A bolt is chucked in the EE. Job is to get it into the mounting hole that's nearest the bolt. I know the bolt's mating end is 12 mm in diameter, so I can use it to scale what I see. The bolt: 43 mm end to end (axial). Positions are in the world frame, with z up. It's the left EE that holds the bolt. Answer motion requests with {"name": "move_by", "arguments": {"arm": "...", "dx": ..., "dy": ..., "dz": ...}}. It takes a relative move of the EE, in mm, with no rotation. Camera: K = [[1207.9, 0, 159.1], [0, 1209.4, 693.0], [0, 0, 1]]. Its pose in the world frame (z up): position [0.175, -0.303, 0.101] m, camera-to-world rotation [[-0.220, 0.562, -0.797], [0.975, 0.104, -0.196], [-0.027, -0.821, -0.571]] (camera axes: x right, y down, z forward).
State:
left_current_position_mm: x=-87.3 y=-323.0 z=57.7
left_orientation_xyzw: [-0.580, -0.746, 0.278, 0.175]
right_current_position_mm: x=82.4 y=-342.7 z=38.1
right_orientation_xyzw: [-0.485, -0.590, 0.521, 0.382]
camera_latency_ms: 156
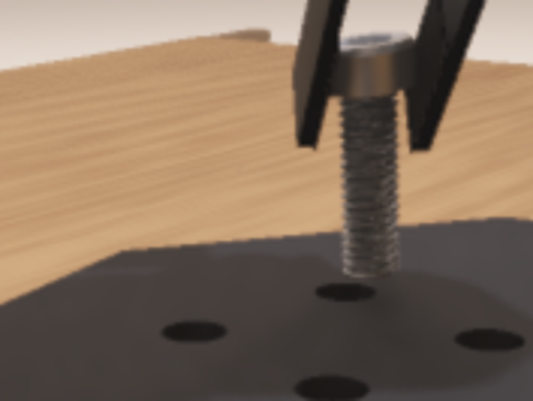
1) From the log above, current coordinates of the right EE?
x=82.4 y=-342.7 z=38.1
